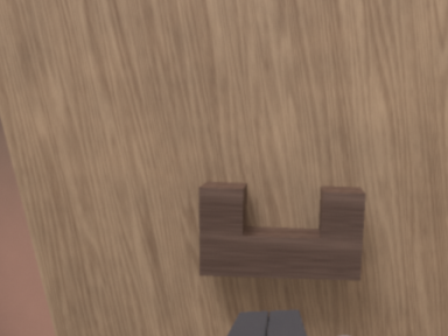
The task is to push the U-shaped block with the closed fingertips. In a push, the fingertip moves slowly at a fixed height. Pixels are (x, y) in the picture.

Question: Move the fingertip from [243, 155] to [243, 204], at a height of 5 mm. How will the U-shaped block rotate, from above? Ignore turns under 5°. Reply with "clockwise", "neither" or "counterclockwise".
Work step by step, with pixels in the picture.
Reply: In the picture, it goes mostly down.
The center of mass is at [282, 236].
The push's line passes left of the center of mass.
Pushing down, left of the center of mass, turns it counterclockwise.
Answer: counterclockwise
